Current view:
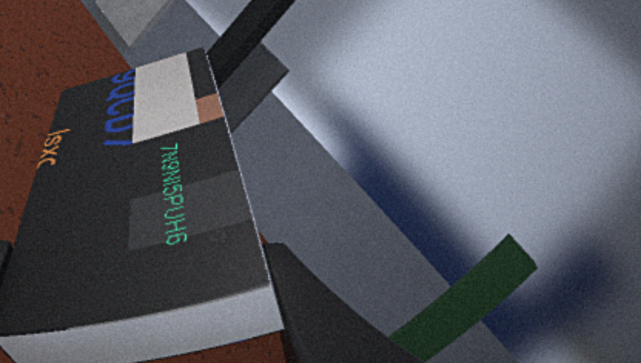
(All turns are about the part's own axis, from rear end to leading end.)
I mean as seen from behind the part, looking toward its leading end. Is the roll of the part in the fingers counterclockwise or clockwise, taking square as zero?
counterclockwise
